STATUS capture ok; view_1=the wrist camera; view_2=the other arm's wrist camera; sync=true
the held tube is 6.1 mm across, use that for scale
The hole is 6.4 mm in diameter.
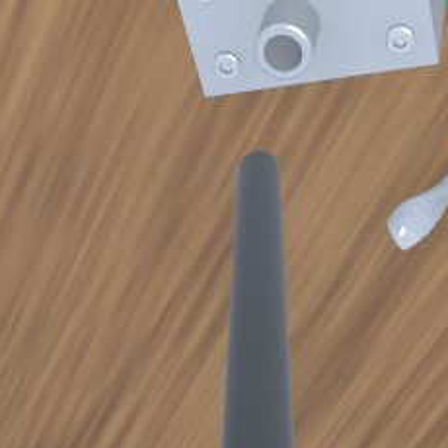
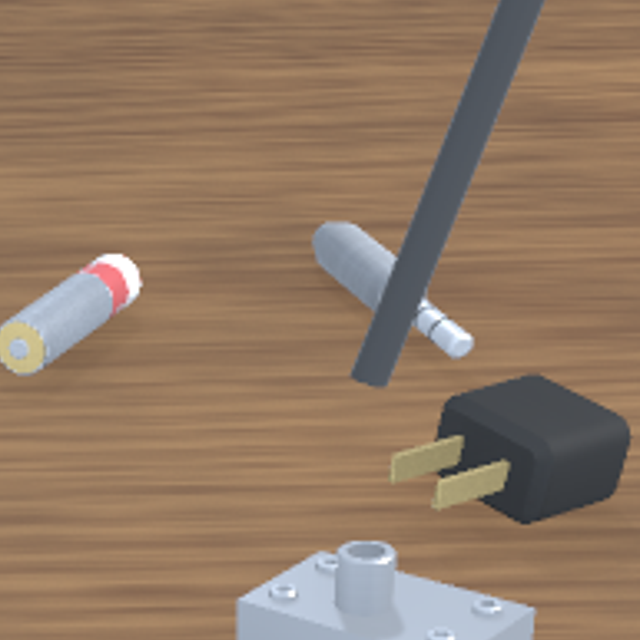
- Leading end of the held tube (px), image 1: [259, 171]
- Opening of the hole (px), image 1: [282, 53]
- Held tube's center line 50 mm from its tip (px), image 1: [258, 291]
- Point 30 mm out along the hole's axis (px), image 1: [253, 152]
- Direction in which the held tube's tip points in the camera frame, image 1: [0.00, -0.47, 0.88]
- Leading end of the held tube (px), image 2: [368, 380]
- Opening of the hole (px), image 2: [366, 550]
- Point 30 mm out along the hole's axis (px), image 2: [374, 383]
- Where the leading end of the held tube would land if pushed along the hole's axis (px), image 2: [360, 556]
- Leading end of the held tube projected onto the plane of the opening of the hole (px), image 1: [289, 67]
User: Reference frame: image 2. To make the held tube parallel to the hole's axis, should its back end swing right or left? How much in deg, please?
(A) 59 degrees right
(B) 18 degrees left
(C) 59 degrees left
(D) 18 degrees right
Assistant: B
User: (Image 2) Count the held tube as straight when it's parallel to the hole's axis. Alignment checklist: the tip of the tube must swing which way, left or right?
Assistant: right
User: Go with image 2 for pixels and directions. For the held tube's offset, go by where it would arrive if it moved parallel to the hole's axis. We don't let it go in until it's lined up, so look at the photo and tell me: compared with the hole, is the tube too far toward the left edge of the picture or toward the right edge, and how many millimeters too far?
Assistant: Toward the left edge, 0.9 mm
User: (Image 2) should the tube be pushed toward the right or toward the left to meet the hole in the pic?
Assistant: toward the right
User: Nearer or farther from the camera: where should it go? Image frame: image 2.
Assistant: farther
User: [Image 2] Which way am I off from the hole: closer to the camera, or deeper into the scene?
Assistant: Closer to the camera.
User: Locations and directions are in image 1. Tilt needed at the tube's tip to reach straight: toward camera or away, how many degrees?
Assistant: Toward, 19°
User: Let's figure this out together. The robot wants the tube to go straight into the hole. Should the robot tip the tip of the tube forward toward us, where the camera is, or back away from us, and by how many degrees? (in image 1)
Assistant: Forward toward us, 19 degrees.
